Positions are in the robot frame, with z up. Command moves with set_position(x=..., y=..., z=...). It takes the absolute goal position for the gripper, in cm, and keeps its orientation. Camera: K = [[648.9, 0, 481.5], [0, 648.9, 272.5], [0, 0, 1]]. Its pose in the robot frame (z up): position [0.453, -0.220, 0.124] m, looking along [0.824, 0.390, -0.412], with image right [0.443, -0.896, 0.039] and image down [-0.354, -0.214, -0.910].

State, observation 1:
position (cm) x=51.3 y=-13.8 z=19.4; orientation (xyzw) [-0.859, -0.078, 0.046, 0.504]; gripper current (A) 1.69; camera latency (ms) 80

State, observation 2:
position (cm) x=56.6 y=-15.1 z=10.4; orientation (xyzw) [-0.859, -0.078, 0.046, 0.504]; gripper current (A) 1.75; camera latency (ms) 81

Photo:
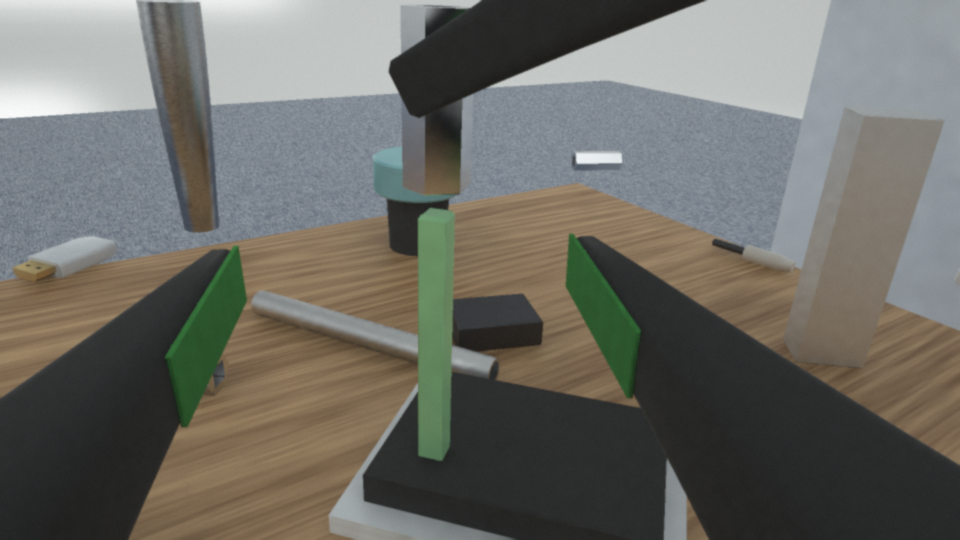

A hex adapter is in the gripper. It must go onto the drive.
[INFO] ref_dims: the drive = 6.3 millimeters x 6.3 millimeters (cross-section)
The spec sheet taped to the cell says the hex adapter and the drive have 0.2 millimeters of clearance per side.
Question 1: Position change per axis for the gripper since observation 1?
x=5.3 y=-1.3 z=-9.0
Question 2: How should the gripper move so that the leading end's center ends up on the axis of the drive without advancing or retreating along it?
set_position(x=56.6, y=-15.1, z=10.4)
